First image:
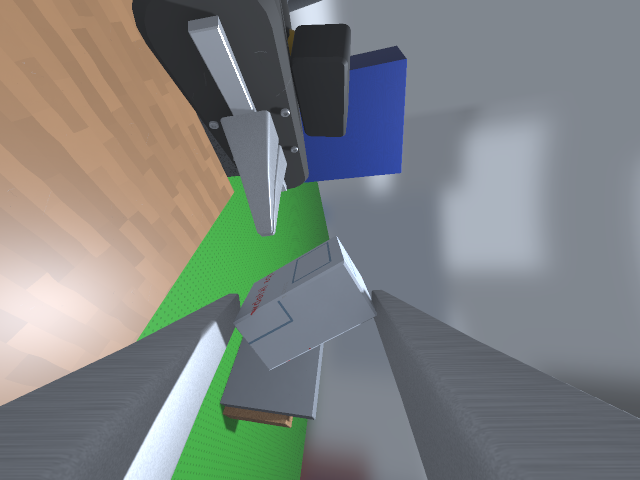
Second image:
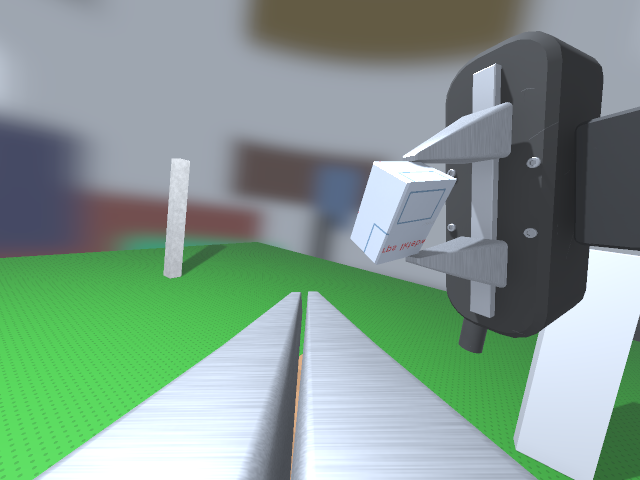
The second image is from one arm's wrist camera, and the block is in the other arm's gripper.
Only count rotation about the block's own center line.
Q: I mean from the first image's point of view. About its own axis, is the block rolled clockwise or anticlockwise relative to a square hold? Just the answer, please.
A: anticlockwise
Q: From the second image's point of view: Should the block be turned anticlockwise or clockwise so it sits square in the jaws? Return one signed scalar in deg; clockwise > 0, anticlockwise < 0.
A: -29
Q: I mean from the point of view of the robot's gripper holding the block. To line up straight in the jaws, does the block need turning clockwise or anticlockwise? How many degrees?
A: 29° clockwise
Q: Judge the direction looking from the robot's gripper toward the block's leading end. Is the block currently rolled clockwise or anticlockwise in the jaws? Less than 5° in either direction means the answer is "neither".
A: anticlockwise
